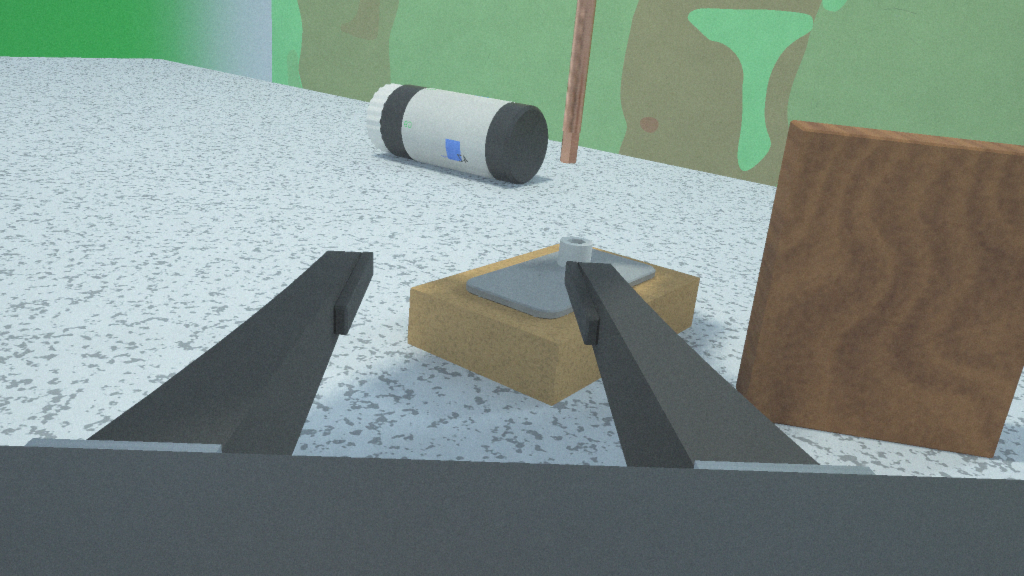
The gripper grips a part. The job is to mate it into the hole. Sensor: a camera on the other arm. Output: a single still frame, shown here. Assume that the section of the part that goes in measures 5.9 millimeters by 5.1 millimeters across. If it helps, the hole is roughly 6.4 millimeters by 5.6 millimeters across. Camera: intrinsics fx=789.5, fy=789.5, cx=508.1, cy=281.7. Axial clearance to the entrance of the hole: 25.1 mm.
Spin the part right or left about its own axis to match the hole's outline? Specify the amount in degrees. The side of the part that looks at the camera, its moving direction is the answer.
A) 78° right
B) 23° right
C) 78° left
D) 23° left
B
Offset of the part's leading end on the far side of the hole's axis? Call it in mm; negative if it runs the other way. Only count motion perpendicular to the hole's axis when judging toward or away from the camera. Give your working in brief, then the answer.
Leading end at (567, 162), hole at (576, 241)
Gap along the axis ≈ 25.1 mm
Pushed straight in, it lands at (559, 236)
Its miss has a component of 2.9 px away from the camera
Scale that way ≈ 0.79 px/mm
Offset = 2.9 / 0.79 = 3.7 mm
=> 3.7
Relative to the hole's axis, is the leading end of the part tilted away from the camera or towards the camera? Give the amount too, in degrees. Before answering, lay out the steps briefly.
If it were straight, the part would be seen about 80° from end-on
It's seen about 80° from end-on
Its upper end leans 80 - 80 = 0°
=> 0°
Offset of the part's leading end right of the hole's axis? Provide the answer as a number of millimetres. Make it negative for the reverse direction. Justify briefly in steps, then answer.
Leading end at (567, 162), hole at (576, 241)
Gap along the axis ≈ 25.1 mm
Pushed straight in, it lands at (559, 236)
Its miss has a component of 17.9 px left
Scale that way ≈ 3.01 px/mm
Offset = 17.9 / 3.01 = 5.9 mm
=> -5.9
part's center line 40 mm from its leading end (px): (582, 34)
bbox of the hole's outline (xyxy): [567, 238, 585, 243]
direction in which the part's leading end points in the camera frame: [-0.09, 0.94, 0.32]
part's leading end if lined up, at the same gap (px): (585, 166)
